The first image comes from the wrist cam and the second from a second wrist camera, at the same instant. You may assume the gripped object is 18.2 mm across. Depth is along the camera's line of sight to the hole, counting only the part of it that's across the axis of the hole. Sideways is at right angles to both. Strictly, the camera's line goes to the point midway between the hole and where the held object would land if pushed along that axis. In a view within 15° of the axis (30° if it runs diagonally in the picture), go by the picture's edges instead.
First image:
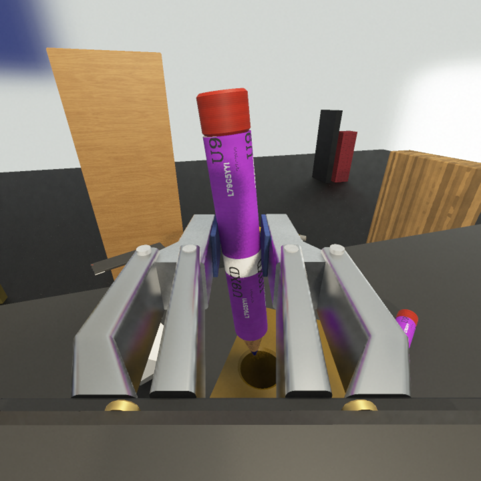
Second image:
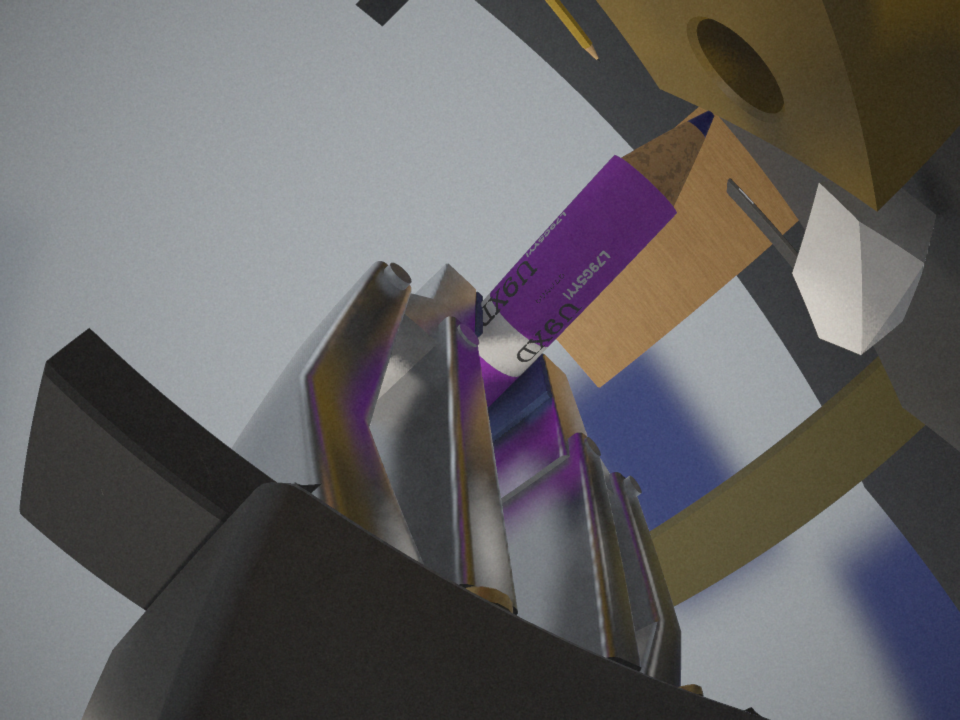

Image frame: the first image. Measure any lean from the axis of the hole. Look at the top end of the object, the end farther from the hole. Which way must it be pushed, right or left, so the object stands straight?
Right
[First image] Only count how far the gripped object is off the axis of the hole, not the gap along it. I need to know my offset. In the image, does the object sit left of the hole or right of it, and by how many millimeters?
Left of it, 4.1 mm
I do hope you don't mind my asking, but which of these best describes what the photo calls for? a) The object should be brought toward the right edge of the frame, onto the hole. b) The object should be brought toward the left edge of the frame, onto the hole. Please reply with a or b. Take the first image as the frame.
a
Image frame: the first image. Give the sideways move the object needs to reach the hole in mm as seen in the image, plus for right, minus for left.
+4.1 mm
